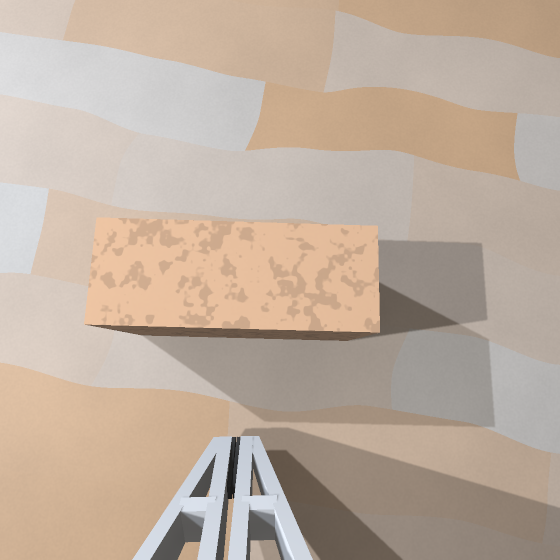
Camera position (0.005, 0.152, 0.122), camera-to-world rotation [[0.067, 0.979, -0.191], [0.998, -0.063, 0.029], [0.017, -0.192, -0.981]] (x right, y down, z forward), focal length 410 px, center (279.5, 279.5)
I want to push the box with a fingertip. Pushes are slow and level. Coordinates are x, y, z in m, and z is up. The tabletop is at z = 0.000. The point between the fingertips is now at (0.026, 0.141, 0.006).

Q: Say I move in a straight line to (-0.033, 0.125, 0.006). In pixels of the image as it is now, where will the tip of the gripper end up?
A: (171, 236)

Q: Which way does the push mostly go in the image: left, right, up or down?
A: up

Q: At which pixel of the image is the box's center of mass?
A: (241, 288)

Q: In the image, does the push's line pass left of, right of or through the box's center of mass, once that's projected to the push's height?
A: Left of it

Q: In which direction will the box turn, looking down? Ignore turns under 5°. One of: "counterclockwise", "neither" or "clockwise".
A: clockwise
